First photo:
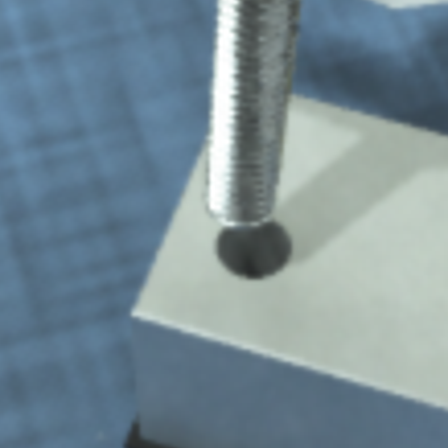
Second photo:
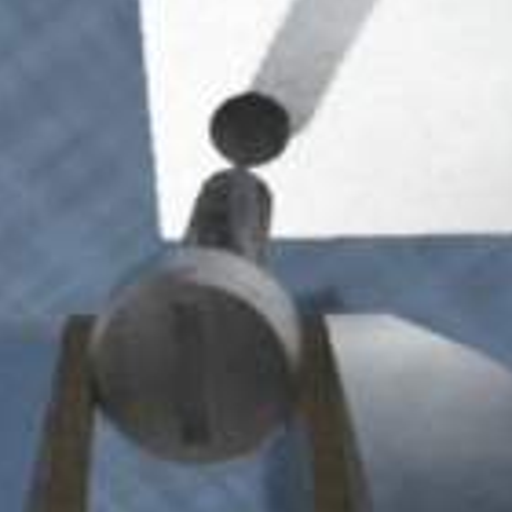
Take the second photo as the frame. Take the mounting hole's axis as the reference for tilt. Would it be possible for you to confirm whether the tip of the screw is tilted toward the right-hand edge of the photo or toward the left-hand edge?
It is tilted toward the right-hand edge.
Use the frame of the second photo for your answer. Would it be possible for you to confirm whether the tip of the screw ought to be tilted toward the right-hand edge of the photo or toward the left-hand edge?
It ought to be tilted toward the left-hand edge.
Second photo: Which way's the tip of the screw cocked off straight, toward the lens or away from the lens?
Away
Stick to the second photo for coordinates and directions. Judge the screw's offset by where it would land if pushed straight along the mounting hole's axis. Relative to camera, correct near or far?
Near
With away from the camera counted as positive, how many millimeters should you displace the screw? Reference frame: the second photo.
-2.9 mm
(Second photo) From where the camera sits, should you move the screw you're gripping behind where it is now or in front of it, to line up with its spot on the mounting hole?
In front
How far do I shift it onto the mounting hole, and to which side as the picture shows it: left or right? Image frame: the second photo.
0.6 mm to the right
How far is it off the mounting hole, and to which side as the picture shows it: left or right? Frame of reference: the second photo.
0.6 mm to the left
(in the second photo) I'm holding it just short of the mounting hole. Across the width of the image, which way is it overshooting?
To the left.
